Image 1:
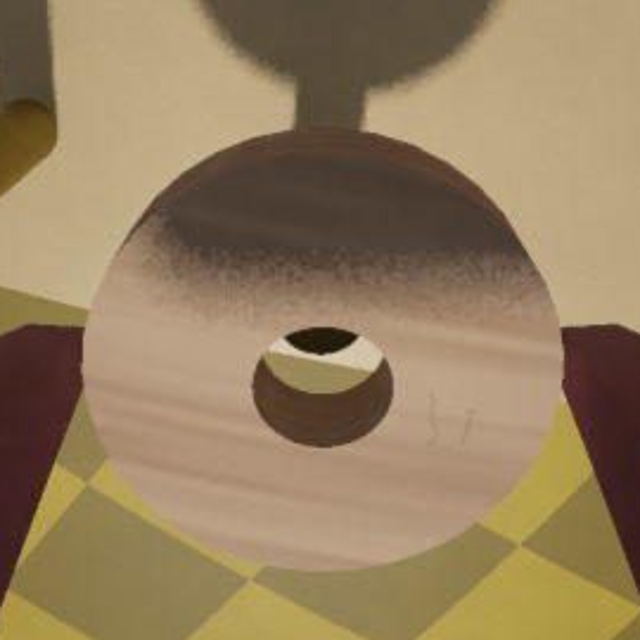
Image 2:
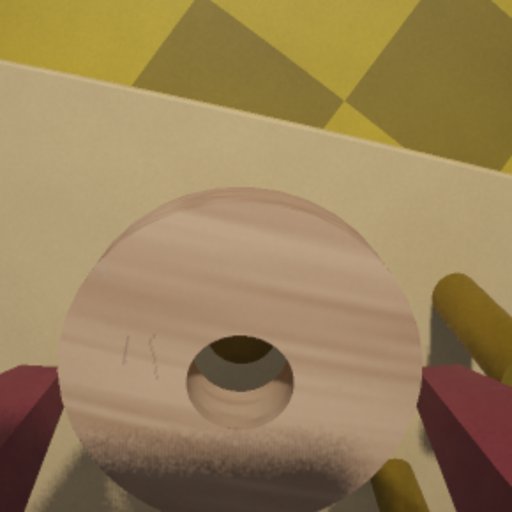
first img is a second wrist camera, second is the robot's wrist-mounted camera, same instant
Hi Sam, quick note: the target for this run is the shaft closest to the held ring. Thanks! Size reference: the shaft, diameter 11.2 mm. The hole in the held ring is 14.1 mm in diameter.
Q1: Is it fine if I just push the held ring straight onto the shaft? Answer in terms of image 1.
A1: Yes. It's lined up and straight, so slide it straight on.
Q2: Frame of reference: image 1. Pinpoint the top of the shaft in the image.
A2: (320, 313)
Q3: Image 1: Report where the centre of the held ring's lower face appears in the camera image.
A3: (322, 339)
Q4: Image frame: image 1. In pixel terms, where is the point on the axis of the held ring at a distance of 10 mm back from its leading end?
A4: (322, 383)
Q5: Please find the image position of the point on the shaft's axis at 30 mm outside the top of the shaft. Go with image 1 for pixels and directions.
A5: (319, 453)
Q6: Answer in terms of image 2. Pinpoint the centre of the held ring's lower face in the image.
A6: (240, 349)
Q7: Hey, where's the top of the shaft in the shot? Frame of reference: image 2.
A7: (241, 331)
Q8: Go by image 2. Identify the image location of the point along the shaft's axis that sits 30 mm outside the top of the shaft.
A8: (242, 430)
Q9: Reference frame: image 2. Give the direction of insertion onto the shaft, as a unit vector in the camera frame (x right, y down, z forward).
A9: [0.00, -0.15, 0.99]
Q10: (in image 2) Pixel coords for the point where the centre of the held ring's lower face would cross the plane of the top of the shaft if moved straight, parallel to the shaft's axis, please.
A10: (240, 331)
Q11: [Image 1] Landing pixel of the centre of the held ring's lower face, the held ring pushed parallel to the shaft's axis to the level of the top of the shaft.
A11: (322, 313)
